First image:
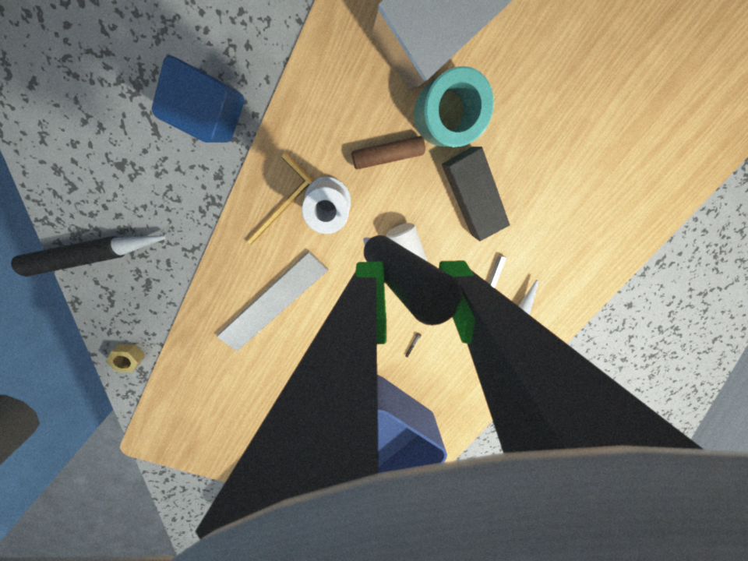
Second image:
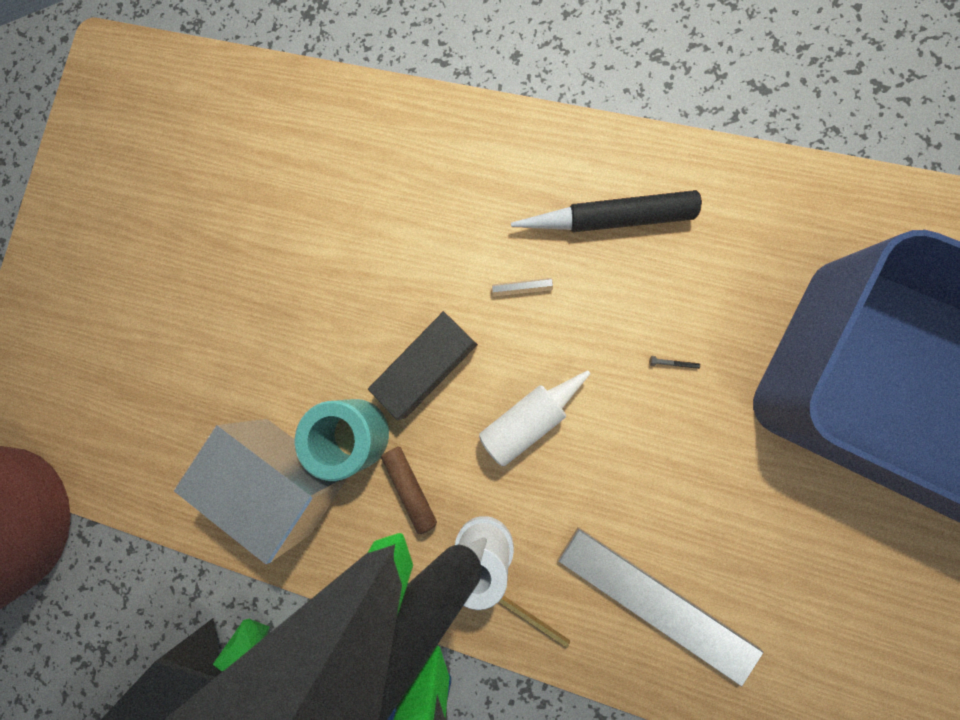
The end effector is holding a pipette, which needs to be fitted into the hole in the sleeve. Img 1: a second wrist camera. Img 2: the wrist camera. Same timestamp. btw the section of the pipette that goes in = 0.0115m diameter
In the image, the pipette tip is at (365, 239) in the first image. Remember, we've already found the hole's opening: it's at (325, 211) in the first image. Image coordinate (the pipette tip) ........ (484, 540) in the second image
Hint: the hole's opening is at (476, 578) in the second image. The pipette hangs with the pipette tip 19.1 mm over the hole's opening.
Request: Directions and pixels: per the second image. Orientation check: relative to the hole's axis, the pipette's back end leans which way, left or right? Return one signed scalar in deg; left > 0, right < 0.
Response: 9.5
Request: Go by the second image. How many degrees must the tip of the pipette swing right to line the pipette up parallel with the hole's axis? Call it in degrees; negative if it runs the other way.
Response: -9.5
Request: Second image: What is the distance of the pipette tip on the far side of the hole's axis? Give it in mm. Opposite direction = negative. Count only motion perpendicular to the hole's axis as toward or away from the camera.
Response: -24.3
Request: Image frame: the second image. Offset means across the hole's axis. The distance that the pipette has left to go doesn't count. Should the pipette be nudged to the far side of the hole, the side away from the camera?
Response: Yes
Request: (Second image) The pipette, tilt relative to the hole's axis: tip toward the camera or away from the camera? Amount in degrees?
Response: 3.1° away
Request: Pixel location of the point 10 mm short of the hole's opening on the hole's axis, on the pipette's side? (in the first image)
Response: (324, 214)
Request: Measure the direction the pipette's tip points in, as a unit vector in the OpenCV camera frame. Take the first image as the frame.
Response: [-0.22, -0.29, 0.93]
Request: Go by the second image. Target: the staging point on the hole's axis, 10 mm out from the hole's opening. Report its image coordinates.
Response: (474, 590)
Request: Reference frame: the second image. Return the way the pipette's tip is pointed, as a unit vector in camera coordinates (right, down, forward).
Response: [0.25, 0.15, 0.96]
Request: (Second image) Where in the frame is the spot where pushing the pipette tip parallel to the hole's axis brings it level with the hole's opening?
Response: (488, 523)
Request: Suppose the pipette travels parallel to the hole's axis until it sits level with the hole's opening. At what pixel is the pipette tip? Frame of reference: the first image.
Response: (363, 230)
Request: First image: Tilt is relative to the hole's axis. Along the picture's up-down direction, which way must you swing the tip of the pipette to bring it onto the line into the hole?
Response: Upward
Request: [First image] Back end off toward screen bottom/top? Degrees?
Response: Toward screen top, 6.7°
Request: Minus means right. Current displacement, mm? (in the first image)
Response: -21.3 mm
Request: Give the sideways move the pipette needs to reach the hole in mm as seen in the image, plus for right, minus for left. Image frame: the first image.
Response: -21.3 mm
